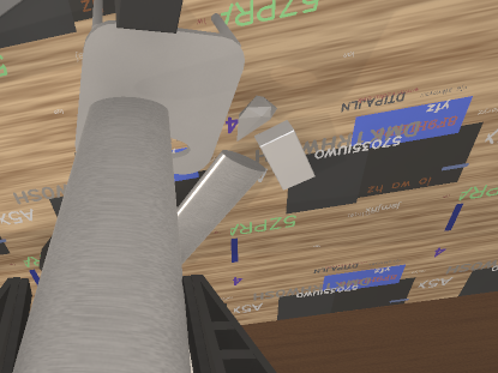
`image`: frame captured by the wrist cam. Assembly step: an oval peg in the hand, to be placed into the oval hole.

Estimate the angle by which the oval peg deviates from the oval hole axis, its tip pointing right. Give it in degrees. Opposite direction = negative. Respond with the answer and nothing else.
5

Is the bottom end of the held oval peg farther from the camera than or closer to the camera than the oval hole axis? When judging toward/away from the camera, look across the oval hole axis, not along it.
closer

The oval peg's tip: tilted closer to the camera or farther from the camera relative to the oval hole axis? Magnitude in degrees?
5 degrees farther

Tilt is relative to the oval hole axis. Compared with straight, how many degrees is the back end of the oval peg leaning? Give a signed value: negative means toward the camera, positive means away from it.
-5°

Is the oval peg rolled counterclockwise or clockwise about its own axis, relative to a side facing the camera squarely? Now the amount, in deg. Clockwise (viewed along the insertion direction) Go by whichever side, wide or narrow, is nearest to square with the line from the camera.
3 degrees counterclockwise

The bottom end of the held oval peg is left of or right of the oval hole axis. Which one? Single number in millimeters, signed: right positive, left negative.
-11

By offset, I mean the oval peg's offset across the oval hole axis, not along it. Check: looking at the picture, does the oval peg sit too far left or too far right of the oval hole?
Too far left

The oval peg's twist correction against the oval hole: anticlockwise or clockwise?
The twist correction is clockwise.

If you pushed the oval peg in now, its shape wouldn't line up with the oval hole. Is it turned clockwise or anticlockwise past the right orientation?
It's turned anticlockwise past it.
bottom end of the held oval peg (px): (128, 111)
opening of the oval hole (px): (156, 147)
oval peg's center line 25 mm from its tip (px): (125, 138)
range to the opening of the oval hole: 21.7 cm
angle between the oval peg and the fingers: 7 degrees
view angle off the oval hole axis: 37 degrees
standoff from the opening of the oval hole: 13 mm
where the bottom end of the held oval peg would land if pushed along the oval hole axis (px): (127, 97)
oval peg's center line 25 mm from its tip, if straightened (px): (131, 141)
